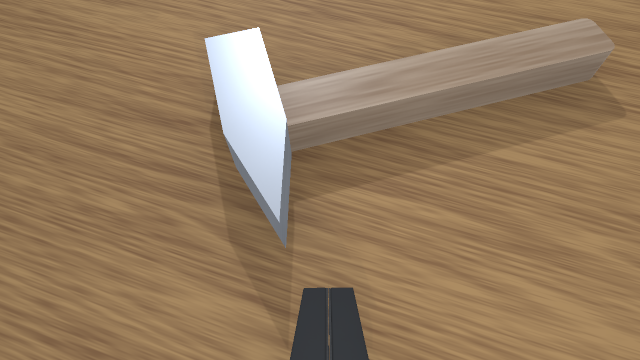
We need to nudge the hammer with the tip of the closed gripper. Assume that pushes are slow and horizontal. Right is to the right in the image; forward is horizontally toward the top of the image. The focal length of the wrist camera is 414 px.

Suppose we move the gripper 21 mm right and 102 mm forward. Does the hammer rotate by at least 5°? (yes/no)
yes
